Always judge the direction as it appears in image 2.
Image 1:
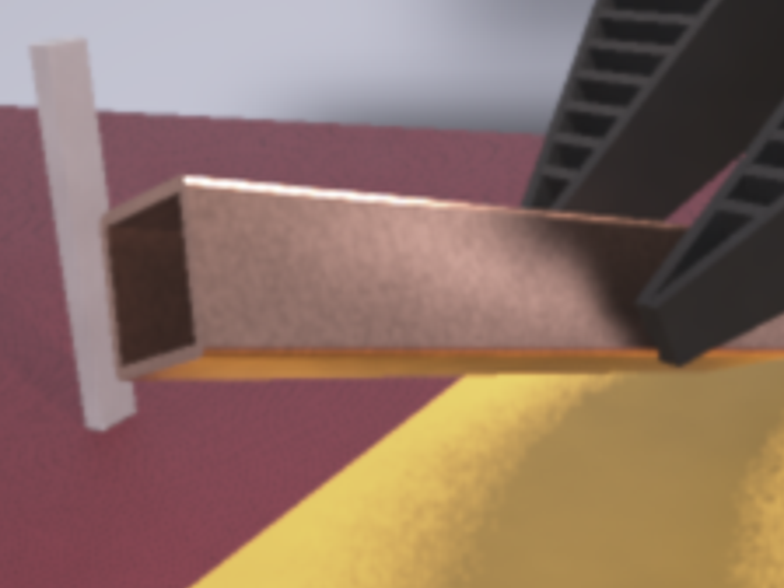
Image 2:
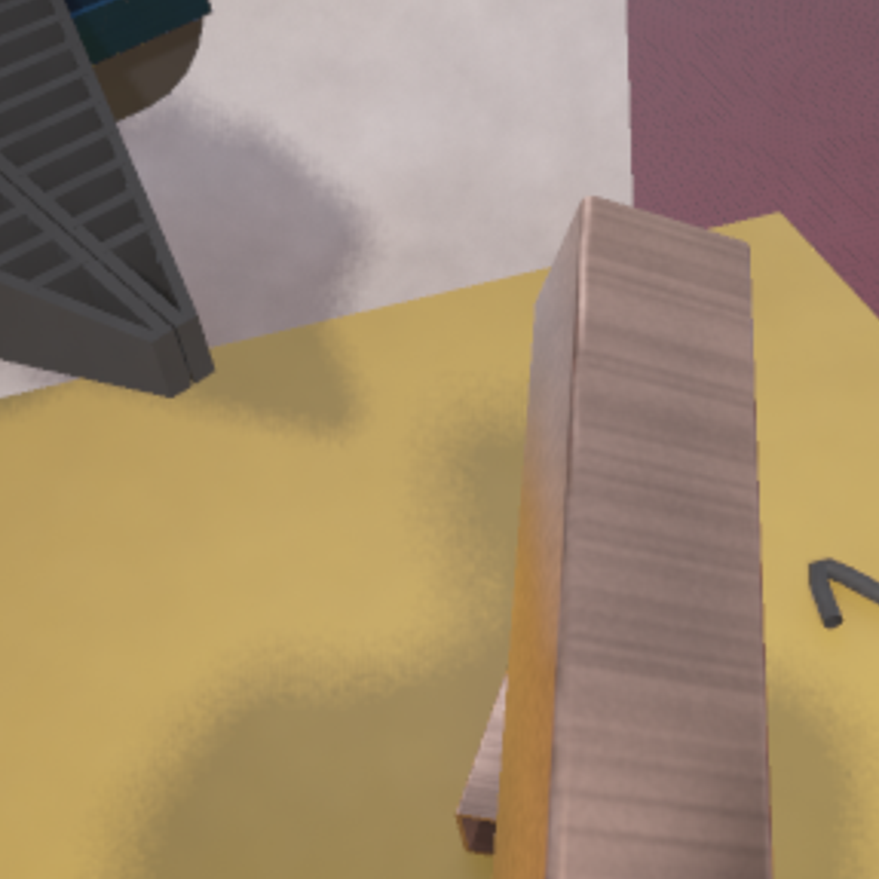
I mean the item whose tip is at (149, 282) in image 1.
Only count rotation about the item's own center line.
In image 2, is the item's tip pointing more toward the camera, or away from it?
Away

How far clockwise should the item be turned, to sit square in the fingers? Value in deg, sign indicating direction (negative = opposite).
-22
